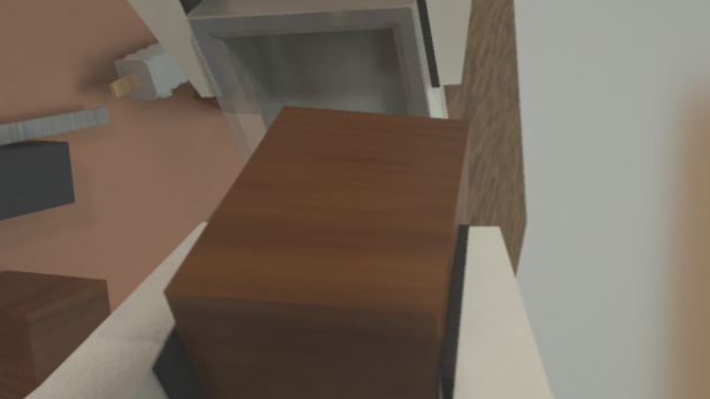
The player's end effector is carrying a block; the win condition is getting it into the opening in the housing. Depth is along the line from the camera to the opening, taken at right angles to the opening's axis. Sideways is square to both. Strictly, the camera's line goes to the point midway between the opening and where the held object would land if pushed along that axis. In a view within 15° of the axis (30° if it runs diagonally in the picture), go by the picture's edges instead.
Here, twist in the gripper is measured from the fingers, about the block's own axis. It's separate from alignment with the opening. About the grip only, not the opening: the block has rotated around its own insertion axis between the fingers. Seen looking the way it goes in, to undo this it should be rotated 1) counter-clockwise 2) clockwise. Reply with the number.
1
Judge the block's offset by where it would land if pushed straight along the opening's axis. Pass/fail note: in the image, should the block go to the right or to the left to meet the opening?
To the left
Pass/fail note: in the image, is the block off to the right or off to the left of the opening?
Off to the right
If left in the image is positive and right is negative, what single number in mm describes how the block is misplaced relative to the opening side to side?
-16 mm
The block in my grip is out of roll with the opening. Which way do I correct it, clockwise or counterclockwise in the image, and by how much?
Counterclockwise, by 8°.
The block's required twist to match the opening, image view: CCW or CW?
CCW
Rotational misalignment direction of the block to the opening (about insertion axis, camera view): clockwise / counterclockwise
clockwise
